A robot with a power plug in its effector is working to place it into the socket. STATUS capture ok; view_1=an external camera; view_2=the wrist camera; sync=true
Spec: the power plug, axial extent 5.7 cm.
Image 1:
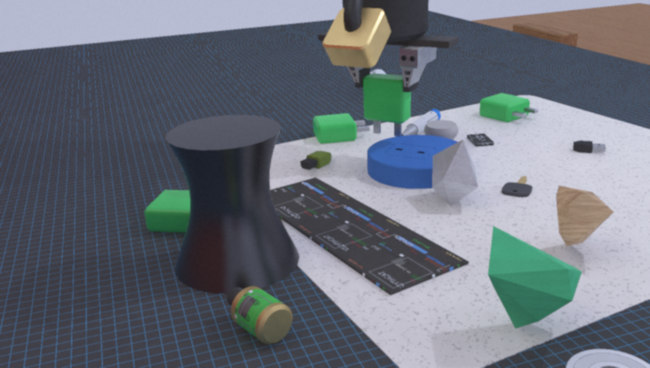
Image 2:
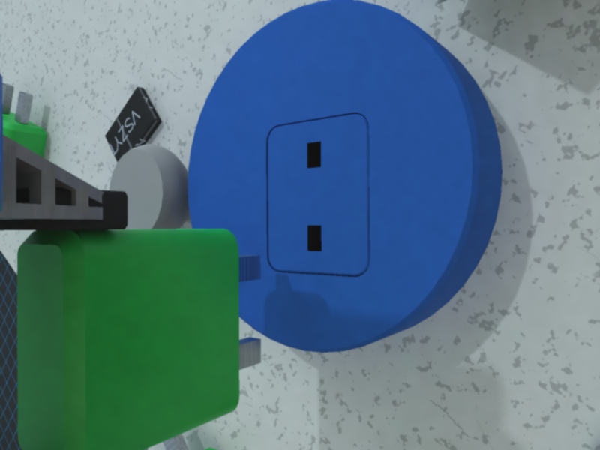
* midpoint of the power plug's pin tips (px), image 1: (387, 134)
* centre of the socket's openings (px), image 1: (410, 150)
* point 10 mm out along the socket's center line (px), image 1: (410, 140)
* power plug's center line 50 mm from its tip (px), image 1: (386, 83)
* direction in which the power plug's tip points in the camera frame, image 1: [0.05, 0.92, 0.38]
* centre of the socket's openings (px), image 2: (314, 196)
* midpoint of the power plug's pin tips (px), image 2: (256, 308)
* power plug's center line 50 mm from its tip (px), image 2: (76, 344)
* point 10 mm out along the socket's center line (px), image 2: (291, 194)
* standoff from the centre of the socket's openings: 8.1 mm
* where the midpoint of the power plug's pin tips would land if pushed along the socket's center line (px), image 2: (275, 304)
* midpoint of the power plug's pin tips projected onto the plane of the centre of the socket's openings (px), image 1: (387, 142)
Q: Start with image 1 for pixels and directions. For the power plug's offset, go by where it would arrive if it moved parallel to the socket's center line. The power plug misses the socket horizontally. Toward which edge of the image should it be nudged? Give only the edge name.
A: right
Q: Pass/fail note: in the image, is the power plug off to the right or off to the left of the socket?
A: Off to the left
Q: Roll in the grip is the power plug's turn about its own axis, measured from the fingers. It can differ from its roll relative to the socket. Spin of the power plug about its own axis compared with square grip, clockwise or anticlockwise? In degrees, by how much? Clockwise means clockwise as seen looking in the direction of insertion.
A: 0.0°
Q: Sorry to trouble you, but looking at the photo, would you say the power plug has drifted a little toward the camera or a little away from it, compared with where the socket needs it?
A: away
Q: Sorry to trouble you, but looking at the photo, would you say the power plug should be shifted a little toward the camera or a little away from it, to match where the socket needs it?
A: toward
